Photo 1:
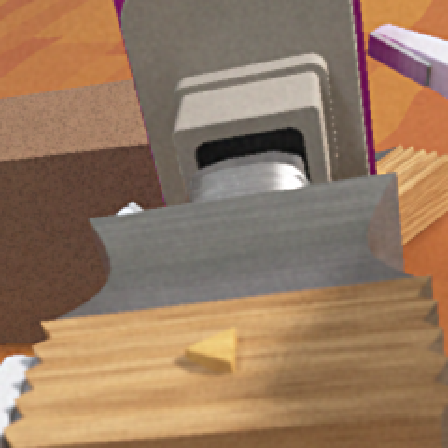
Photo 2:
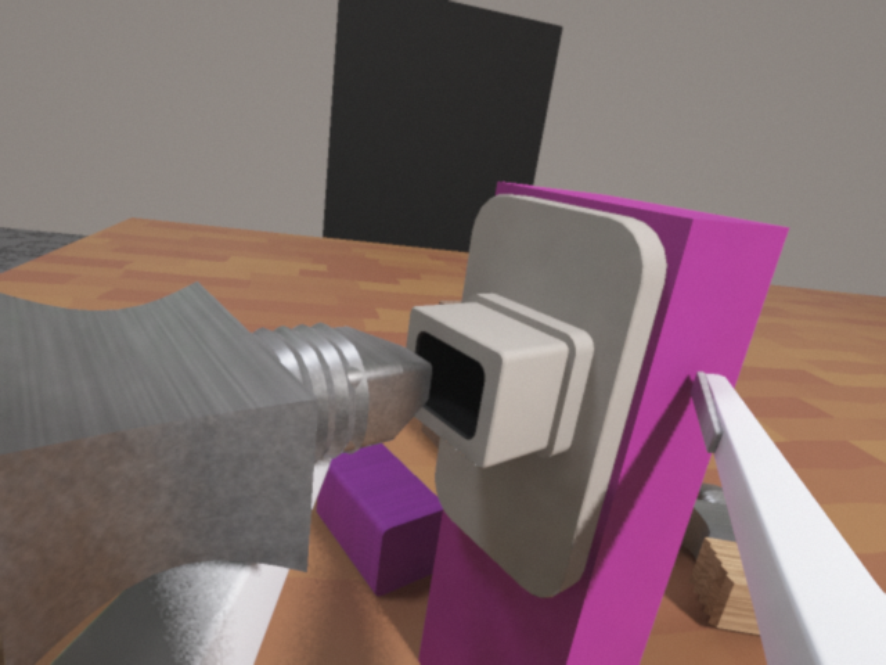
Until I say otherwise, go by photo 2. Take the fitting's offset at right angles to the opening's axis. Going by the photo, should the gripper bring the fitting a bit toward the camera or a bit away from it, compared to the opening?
A bit away from the camera, 3.0 mm.
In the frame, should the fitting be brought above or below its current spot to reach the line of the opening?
Below
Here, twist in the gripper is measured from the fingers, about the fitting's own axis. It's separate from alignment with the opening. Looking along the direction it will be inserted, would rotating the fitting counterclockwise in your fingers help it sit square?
No
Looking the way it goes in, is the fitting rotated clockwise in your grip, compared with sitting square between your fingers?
No
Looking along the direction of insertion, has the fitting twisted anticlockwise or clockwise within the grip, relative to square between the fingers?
anticlockwise
